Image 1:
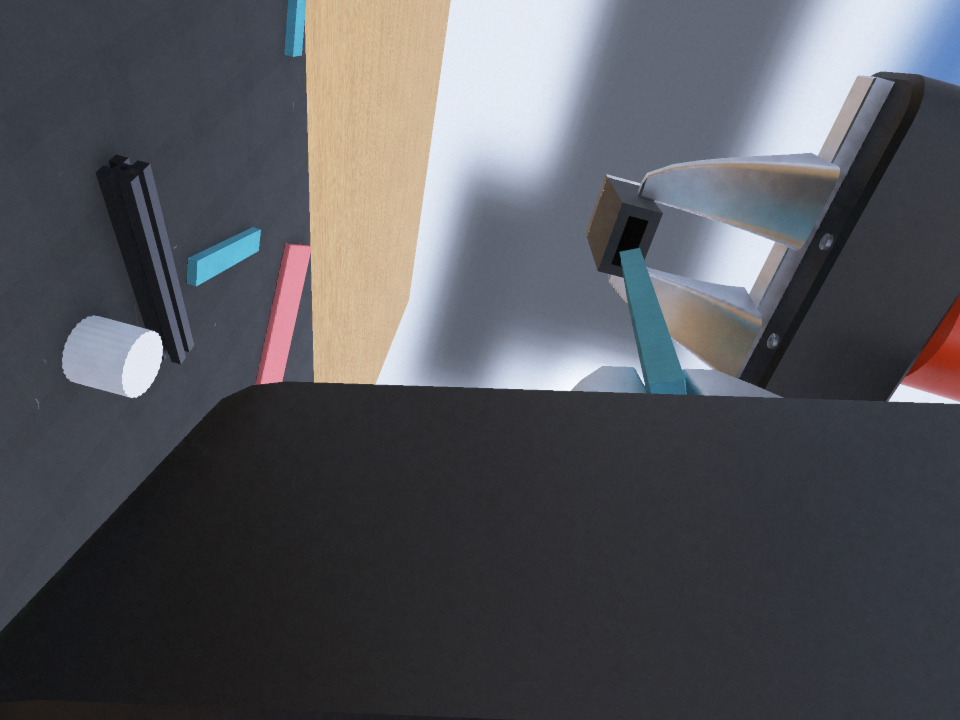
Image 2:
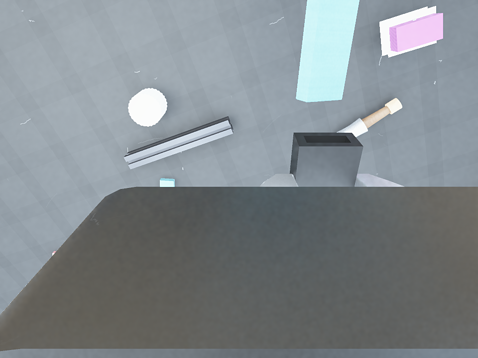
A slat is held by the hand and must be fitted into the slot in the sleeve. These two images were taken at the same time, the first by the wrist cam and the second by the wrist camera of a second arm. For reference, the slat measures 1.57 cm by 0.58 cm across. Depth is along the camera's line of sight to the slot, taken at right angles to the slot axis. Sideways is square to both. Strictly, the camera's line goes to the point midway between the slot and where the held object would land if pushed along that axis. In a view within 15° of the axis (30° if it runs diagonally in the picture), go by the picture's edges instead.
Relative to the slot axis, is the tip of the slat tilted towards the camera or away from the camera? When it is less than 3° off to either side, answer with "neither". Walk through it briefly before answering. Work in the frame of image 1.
Tip at x=633, y=275
50 mm back along its center line: x=650, y=340
If it were straight, that would be at x=669, y=354
The difference has a component of 19.5 px towards the camera
At about 3.89 px/mm, that's 19.5 / 3.89 = 5.0 mm
Its back end leans asin(5.0 / 50) = 6° that way, so its tip points away from the camera
So: Away

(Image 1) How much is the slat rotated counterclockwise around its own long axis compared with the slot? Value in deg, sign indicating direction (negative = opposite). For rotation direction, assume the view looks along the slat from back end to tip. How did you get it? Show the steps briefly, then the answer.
Across its tip, its midline runs from x=623, y=277 to x=643, y=273
Matched to the slot, that would run from x=623, y=272 to x=642, y=277
So it's rolled about 28° counterclockwise
So: 28

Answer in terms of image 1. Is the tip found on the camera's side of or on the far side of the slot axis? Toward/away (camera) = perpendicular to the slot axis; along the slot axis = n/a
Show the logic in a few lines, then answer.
Image 1: tip at x=633, y=275, slot at x=629, y=243
Image 2: tip at x=319, y=99, slot at x=326, y=139
Let g be the gap along the axis, d the offset away from image 1's camera, and s the offset to the right in image 1
s ≈ -3.1 mm
In image 1 it looks 8.9 mm out along the axis: 0.35 g + 0.94 d + 0.02 s = 8.9
In image 2 it looks 13.2 mm out along the axis: 0.92 g - 0.33 d - 0.18 s = 13.2
Solving: g = 15.1 mm, d = 3.9 mm
So: Far side

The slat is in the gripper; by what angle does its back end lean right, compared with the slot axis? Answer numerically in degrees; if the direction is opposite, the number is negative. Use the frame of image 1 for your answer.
-3

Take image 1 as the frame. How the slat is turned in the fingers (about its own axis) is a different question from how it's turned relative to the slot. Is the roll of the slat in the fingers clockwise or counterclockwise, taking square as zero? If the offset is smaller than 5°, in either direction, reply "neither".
Counterclockwise
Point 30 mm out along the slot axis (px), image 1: x=647, y=277
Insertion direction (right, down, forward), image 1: [0.05, -0.48, 0.88]
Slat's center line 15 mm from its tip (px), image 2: x=325, y=53
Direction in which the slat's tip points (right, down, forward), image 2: [-0.04, 0.91, 0.42]
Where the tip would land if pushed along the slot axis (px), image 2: x=313, y=139
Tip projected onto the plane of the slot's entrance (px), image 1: x=625, y=258
